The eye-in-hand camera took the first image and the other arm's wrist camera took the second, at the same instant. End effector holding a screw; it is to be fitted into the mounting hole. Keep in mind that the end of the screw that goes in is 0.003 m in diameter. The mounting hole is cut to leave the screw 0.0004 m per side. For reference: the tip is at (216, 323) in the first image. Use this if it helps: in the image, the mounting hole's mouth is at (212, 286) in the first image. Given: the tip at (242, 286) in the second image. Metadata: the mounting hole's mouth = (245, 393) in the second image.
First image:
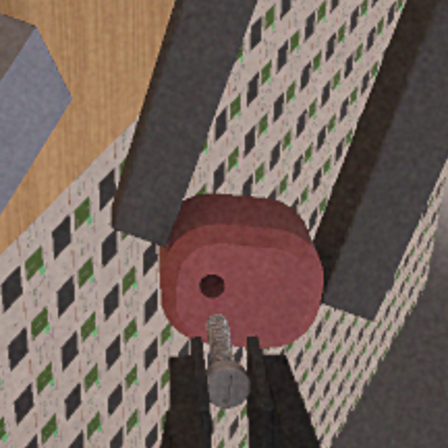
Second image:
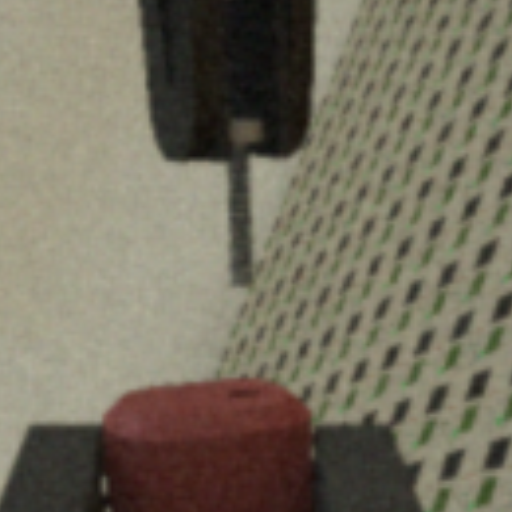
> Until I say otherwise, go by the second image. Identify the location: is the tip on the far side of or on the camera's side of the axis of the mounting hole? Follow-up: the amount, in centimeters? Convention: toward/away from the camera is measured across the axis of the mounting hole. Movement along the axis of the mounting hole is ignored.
0.01 cm to the far side

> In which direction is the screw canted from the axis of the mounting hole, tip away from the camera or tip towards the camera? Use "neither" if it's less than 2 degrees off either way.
neither
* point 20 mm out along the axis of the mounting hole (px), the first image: (222, 348)
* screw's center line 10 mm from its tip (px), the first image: (222, 357)
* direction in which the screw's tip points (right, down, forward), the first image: [0.04, -0.26, 0.96]
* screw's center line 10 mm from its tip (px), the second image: (239, 198)
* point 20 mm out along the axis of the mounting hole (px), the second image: (238, 220)
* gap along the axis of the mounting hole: 1.25 cm
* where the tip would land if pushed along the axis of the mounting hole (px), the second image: (246, 393)
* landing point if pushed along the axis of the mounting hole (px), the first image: (210, 286)

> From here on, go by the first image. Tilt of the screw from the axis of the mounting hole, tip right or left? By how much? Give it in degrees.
0 degrees
